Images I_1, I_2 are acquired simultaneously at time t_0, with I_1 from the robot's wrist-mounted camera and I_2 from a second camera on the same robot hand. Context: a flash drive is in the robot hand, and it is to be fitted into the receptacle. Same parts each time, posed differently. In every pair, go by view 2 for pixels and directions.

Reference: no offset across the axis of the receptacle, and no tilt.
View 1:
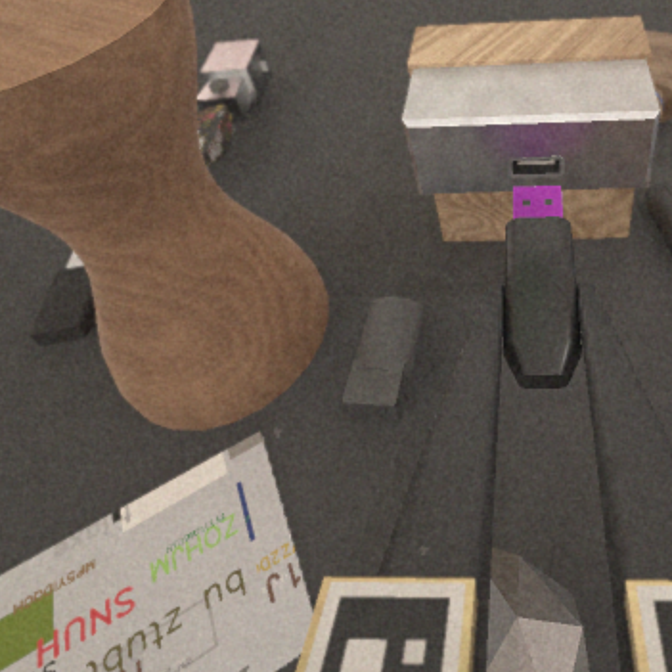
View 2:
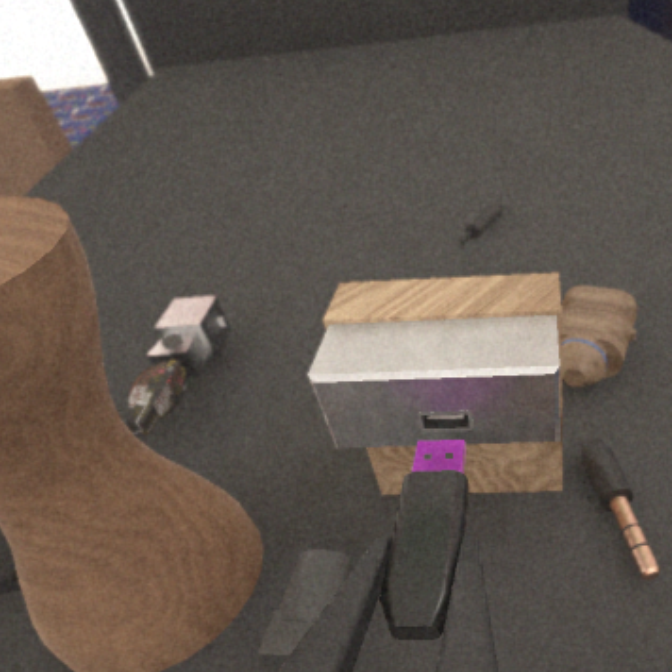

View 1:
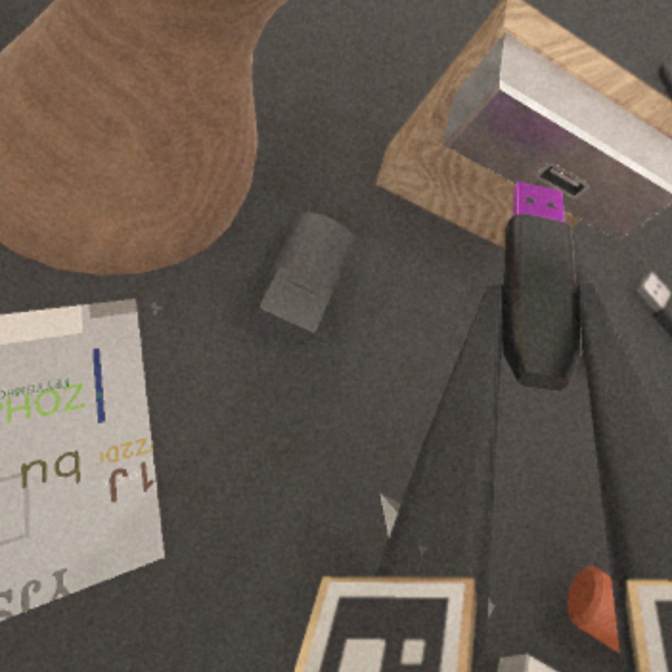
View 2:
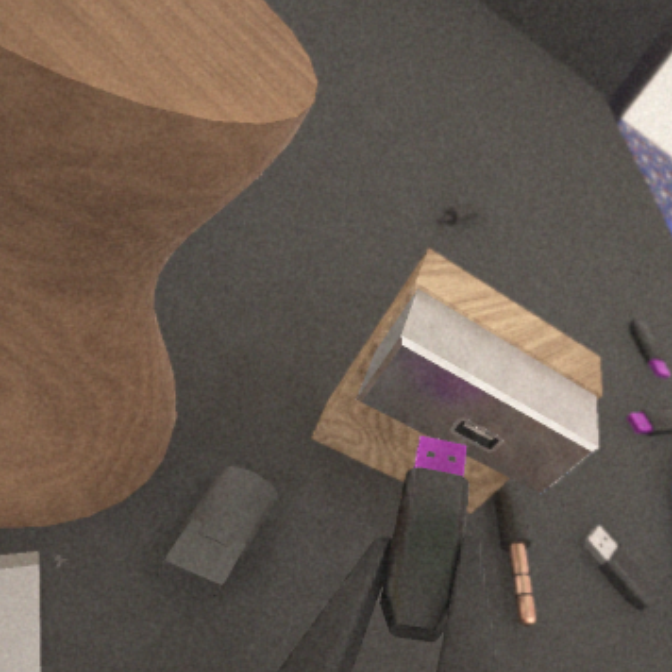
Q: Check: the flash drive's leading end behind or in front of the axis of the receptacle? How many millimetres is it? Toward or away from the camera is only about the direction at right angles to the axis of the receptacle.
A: 7.0 mm in front

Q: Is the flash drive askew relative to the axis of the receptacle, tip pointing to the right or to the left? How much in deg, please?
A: 3 degrees left

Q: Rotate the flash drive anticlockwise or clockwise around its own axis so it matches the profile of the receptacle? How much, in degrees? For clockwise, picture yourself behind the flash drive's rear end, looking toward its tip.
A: 18 degrees clockwise

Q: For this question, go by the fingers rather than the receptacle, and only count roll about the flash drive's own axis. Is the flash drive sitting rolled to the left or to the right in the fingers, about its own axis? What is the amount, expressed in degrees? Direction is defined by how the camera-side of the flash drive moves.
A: 20 degrees right

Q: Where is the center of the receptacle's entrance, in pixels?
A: (476, 435)

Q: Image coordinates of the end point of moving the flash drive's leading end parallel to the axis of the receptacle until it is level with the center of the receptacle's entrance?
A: (449, 412)

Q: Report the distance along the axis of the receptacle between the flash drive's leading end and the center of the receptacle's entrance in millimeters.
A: 12.7 mm

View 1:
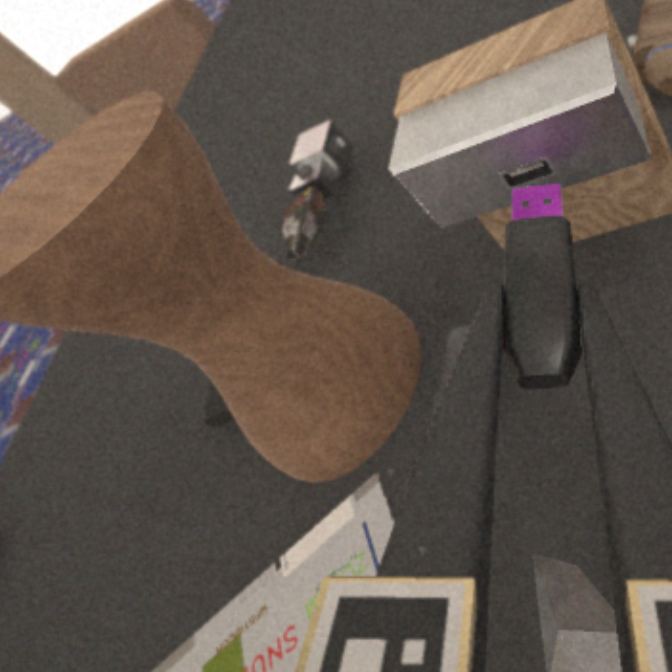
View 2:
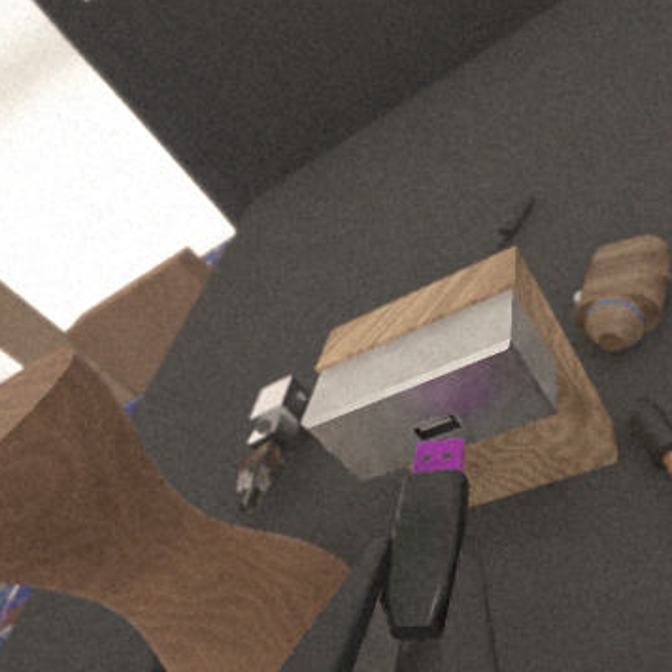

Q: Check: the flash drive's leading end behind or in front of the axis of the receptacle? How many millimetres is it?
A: 1.5 mm in front

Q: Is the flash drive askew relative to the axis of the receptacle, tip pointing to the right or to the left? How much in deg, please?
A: 0 degrees

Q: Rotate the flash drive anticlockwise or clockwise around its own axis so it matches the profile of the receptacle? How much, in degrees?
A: 17 degrees anticlockwise

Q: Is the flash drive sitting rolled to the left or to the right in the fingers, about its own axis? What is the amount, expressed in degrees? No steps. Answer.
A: 7 degrees left

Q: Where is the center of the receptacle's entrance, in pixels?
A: (437, 428)

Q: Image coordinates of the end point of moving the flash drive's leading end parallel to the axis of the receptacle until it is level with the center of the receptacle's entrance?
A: (445, 425)

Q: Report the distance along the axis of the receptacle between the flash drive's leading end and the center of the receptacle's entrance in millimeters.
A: 7.3 mm

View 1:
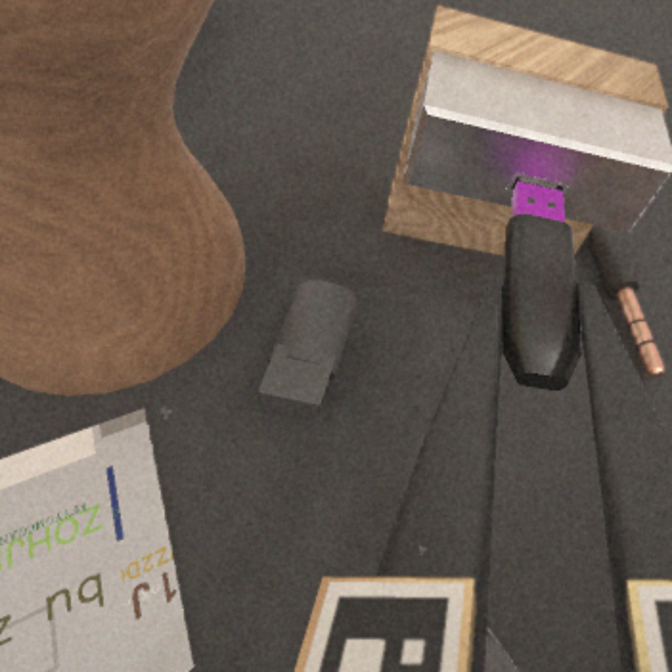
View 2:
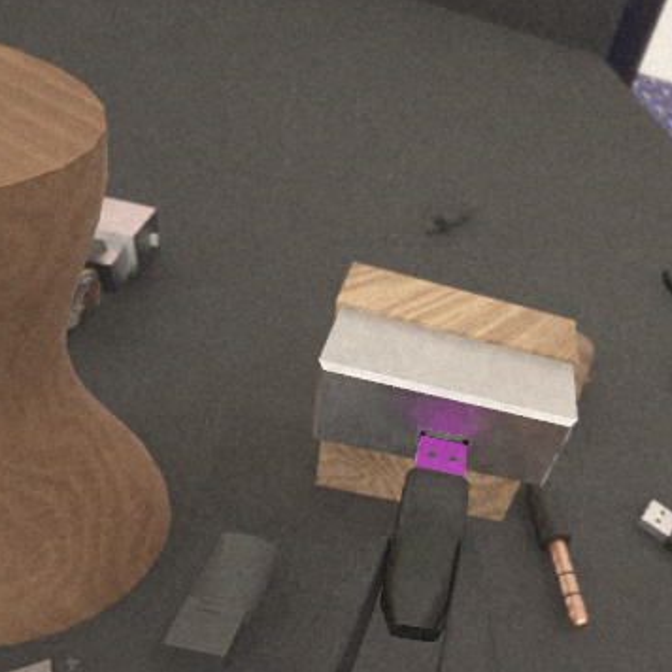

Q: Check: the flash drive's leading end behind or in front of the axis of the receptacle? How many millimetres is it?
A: 0.1 mm in front

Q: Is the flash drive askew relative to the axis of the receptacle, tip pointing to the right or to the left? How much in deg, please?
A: 0 degrees

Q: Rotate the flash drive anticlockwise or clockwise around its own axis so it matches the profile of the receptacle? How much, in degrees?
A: 0 degrees

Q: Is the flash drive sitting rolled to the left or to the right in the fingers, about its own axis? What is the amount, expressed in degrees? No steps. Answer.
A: 20 degrees right

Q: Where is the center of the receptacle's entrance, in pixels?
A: (443, 441)

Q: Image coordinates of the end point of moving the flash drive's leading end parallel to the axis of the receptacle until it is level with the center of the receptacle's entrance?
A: (443, 441)

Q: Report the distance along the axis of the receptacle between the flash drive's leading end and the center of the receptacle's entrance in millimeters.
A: 1.3 mm

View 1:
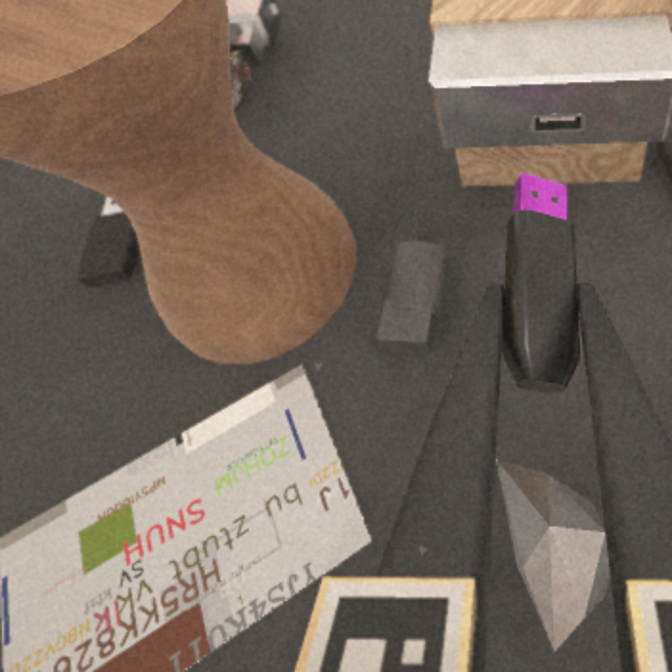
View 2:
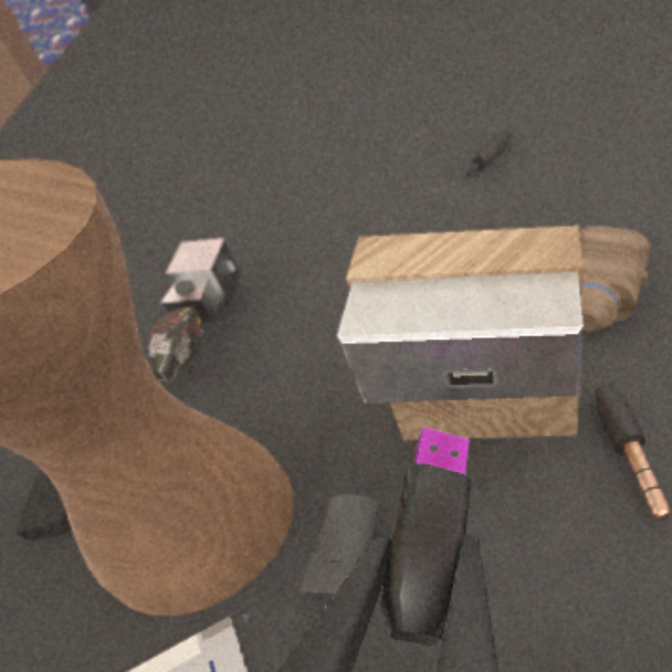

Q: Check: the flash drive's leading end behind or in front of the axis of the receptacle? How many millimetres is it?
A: 0.6 mm in front

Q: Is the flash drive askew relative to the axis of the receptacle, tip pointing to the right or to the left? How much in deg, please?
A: 2 degrees right

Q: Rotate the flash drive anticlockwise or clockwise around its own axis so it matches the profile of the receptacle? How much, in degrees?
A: 26 degrees anticlockwise

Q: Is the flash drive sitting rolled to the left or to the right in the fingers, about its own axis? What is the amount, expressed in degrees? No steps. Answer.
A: 26 degrees right

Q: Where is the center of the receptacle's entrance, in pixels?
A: (470, 378)

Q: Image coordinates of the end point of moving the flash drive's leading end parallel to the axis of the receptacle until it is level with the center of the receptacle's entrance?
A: (450, 375)

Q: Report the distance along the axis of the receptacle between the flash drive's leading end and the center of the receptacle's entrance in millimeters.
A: 21.2 mm

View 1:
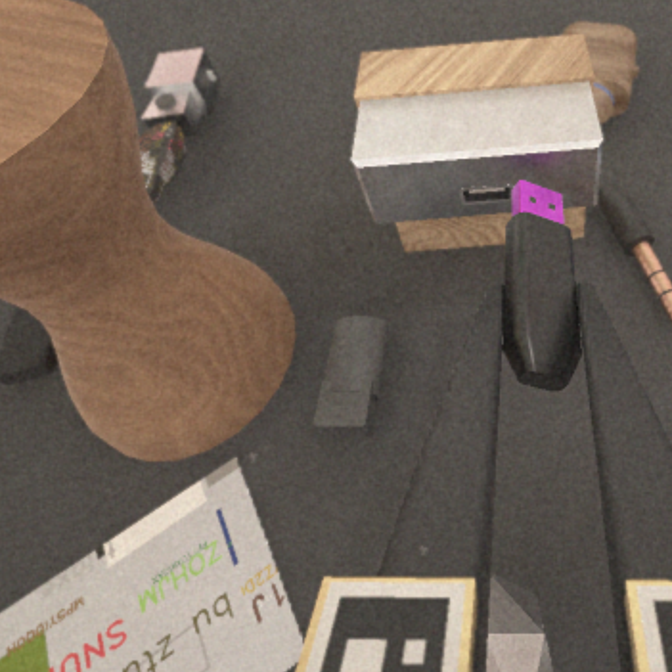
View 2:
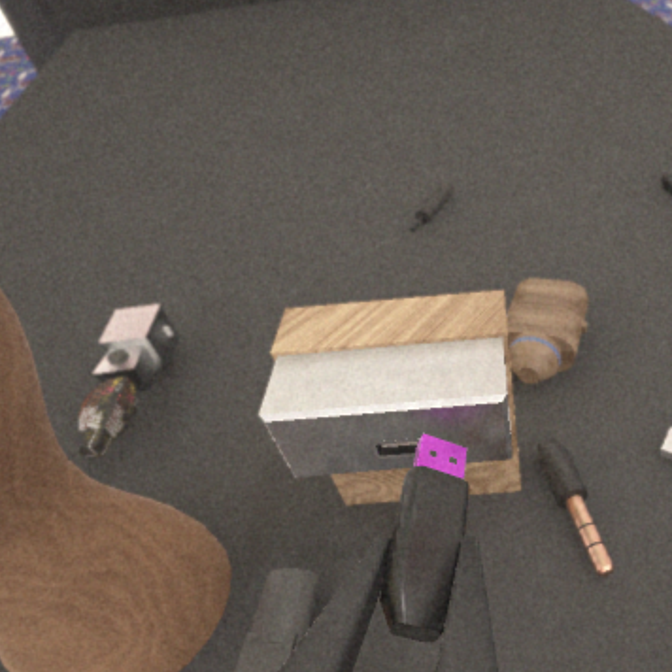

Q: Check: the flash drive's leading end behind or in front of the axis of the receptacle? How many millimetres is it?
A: 10.6 mm in front

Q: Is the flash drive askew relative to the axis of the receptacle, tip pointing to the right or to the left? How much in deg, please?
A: 5 degrees right

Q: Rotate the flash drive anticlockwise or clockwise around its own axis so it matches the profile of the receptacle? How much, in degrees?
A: 30 degrees anticlockwise

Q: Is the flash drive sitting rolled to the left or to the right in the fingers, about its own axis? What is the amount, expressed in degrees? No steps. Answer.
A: 30 degrees right

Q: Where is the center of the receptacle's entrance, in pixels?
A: (400, 448)

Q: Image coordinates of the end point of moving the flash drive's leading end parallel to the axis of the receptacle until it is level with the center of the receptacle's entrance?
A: (442, 425)

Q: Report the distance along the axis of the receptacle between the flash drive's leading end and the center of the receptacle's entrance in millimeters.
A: 6.7 mm
